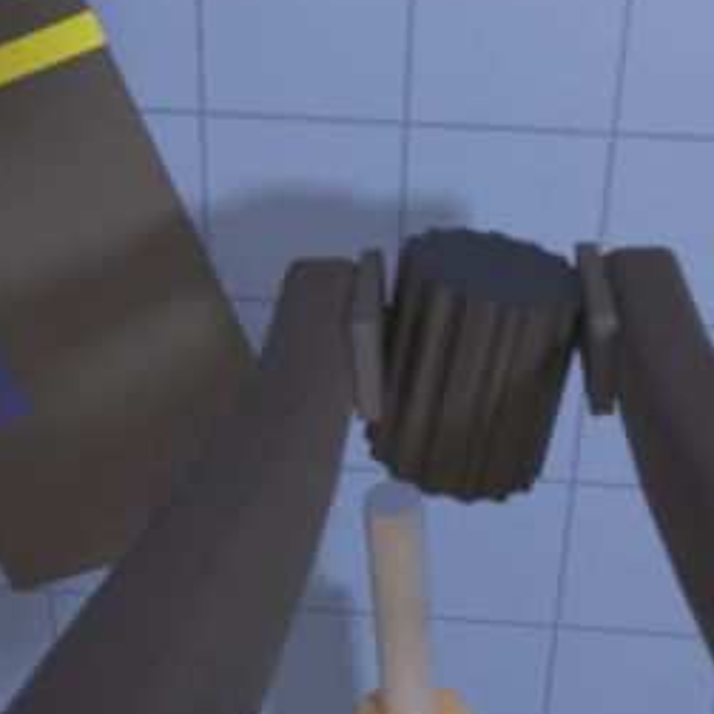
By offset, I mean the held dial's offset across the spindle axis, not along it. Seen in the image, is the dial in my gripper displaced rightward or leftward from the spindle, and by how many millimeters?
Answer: Rightward, 6.4 mm
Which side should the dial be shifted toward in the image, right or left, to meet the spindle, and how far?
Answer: Left, 6.4 mm
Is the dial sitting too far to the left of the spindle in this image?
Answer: No
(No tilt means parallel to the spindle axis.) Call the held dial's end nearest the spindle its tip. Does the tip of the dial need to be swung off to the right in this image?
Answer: Yes.
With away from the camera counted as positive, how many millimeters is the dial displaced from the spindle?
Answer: -10.7 mm
